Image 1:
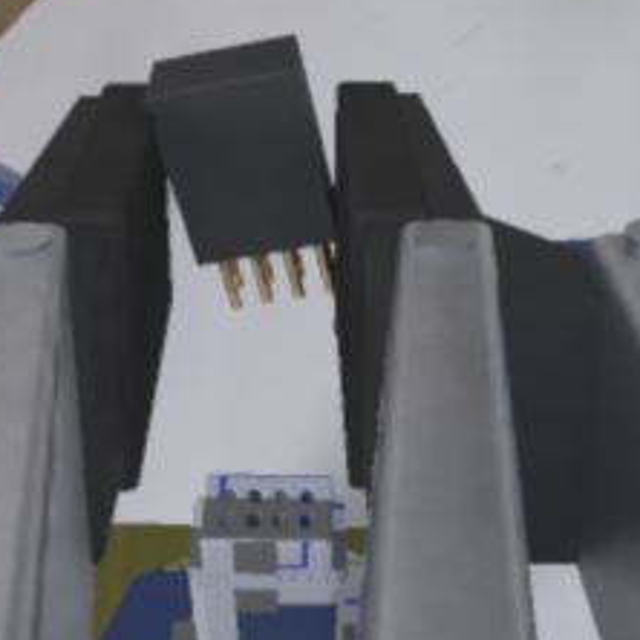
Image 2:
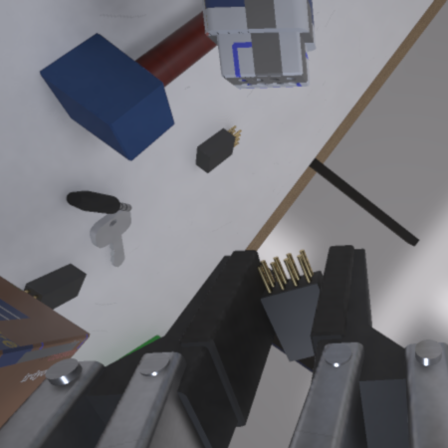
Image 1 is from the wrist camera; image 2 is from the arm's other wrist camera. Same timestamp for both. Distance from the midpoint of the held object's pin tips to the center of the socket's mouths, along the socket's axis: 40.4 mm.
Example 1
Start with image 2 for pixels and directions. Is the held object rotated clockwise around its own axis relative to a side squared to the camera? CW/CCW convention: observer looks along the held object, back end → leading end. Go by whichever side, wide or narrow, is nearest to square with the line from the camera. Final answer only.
no

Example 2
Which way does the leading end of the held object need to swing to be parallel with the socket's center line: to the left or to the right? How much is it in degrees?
16 degrees right

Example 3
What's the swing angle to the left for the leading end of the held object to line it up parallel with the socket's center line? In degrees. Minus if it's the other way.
-16

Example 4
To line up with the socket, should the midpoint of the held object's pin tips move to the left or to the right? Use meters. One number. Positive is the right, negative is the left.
+0.0013

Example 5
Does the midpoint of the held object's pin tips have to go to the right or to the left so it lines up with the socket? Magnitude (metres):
0.0013 m right

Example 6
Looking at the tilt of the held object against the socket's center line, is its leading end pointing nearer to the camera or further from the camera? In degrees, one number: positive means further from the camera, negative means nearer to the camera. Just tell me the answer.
-10

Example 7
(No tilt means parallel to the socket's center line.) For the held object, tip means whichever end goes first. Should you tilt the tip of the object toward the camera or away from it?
away

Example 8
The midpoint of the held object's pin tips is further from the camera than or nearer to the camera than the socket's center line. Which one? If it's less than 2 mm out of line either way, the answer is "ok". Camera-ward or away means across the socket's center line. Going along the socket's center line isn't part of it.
further

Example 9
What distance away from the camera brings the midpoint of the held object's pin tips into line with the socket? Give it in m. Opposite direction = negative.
-0.0048

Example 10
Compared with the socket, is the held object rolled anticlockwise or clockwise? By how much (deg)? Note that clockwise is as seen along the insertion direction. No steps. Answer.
1 degree anticlockwise

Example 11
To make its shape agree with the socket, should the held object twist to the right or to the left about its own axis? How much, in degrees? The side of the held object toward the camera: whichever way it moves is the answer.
1 degree right
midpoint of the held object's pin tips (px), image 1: (284, 287)
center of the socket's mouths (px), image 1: (267, 507)
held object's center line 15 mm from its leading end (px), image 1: (252, 174)
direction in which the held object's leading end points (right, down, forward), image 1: [0.22, 0.84, 0.49]
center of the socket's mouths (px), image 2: (268, 82)
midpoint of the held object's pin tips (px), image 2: (280, 258)
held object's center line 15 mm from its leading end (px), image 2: (301, 308)
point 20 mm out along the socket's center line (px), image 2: (277, 173)
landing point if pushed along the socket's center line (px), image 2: (263, 87)
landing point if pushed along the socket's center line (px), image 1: (286, 477)
